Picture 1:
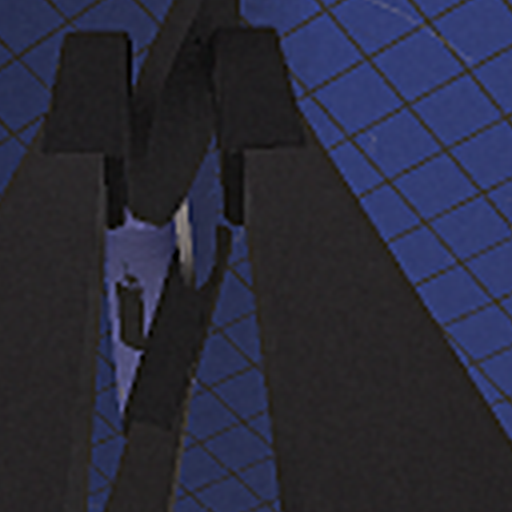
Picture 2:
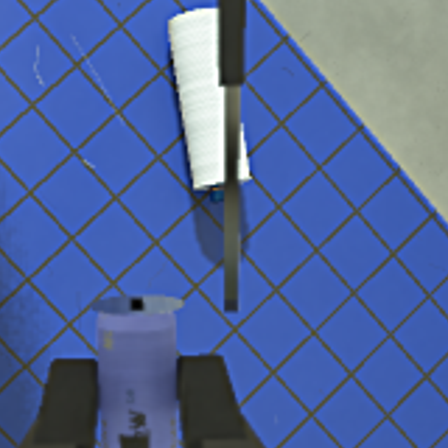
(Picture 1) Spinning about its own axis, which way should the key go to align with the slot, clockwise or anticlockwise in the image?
It should go anticlockwise.

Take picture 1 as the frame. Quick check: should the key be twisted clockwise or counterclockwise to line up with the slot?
counterclockwise

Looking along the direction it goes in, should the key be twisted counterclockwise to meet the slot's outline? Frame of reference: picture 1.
Yes.

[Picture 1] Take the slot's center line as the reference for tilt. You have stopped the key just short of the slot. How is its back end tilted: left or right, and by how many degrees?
Left, 3.0°

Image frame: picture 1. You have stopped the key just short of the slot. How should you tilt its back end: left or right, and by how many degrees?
Right, 3.0°

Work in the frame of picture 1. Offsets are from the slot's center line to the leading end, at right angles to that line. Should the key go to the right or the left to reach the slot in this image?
The left

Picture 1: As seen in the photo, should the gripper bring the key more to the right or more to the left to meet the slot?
It should bring it more to the left.

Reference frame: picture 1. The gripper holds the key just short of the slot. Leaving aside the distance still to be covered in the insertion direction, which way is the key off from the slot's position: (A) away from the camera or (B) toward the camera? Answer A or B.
B

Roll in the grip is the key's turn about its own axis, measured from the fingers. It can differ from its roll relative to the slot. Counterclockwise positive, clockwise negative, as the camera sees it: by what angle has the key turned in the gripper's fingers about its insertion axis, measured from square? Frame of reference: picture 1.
-23.8°

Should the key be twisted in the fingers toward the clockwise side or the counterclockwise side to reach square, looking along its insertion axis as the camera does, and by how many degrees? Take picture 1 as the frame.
the counterclockwise side, 23.8 degrees

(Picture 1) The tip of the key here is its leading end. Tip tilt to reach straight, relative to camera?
7.4° toward the camera.

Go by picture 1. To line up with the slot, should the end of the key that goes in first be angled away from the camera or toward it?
toward
